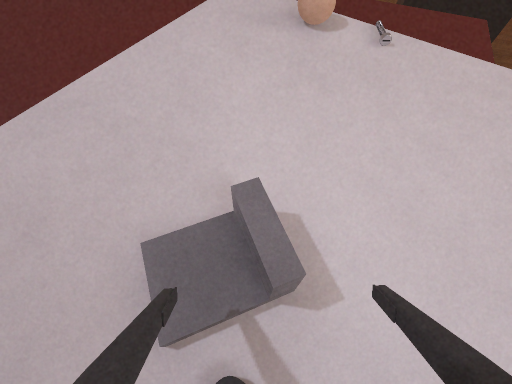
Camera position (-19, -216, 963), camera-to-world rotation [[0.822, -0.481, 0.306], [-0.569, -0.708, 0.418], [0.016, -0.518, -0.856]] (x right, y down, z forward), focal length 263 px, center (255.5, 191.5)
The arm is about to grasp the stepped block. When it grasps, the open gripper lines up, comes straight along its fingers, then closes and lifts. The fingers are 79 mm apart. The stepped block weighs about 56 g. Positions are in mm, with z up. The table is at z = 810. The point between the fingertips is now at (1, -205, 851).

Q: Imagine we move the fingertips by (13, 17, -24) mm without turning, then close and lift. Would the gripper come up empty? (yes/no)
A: no

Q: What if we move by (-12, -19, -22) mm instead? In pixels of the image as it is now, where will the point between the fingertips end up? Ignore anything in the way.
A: (276, 357)

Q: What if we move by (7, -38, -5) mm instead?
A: (351, 372)

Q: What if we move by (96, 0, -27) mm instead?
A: (399, 205)

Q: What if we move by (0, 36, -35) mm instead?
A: (233, 249)

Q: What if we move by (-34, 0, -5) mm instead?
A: (203, 347)

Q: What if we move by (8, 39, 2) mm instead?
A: (239, 209)

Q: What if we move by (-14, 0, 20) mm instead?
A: (245, 306)
